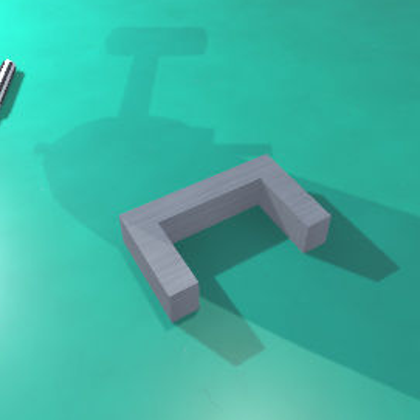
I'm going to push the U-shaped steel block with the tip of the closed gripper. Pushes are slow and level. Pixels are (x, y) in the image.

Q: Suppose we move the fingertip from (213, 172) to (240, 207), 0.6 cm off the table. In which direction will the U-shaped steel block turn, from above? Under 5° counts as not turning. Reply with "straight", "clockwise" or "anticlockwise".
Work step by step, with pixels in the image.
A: In the image, it goes mostly down.
The center of mass is at (217, 219). Projected to the push's height, it's at (217, 227).
The push's line passes right of the center of mass.
Pushing down, right of the center of mass, turns it clockwise.
Answer: clockwise
